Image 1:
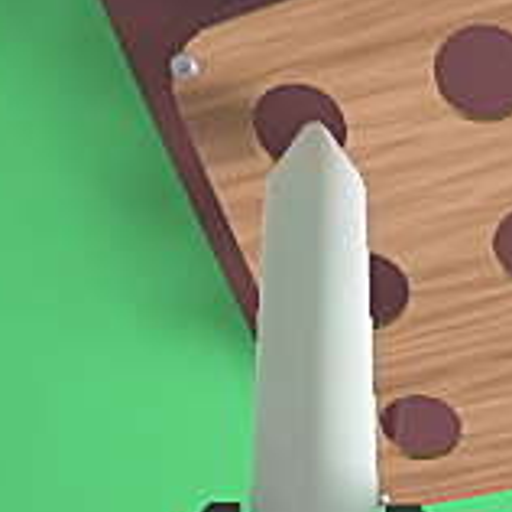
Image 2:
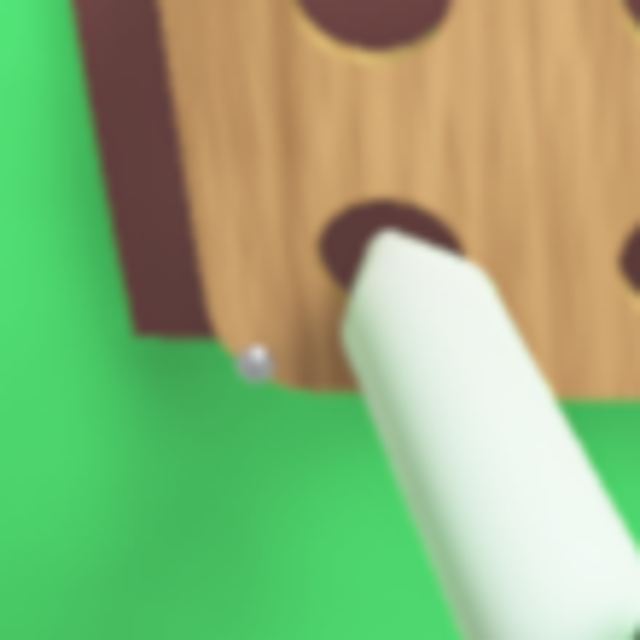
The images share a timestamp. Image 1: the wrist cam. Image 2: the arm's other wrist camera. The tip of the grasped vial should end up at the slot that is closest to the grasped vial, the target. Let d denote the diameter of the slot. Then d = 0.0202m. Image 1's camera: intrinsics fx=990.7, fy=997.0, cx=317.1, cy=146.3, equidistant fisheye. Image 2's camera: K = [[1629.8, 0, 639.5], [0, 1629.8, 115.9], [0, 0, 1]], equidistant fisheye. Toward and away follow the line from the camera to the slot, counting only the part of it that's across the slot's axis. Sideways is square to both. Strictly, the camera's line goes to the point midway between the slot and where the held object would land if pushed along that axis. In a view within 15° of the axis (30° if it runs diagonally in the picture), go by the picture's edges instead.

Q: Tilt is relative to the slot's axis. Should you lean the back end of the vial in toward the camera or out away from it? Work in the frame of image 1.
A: toward
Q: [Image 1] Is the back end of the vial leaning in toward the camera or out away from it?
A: away
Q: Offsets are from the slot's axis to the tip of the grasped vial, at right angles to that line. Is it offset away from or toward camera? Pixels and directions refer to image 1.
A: Toward
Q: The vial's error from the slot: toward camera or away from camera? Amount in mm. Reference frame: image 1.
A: Toward camera, 2.8 mm.
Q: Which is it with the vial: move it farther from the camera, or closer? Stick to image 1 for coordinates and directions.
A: Move it farther from the camera, 2.8 mm.
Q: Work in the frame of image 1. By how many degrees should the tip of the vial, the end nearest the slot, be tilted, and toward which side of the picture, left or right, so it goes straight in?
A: 17° to the right
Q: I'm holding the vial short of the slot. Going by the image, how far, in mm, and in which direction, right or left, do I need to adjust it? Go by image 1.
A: 3.2 mm, left
